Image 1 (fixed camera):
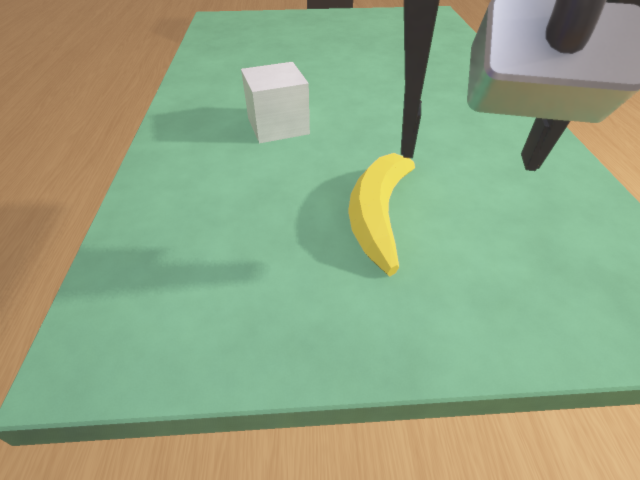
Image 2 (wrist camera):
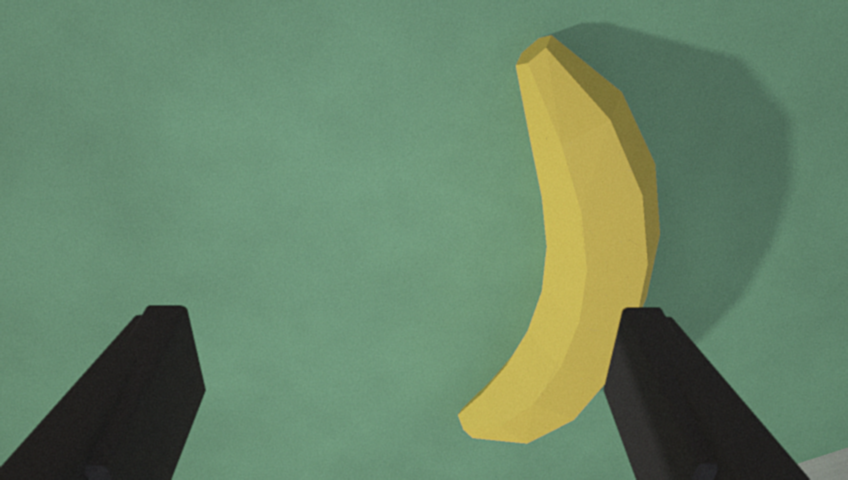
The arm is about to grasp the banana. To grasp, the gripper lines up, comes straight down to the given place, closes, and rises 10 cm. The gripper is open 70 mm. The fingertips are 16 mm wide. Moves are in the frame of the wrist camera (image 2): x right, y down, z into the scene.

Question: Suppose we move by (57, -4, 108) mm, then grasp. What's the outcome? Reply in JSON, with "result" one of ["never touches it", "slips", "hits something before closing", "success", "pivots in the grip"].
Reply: {"result": "success"}

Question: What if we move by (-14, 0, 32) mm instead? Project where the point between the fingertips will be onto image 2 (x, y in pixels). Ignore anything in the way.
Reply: (348, 324)

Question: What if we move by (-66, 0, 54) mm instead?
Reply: (154, 312)
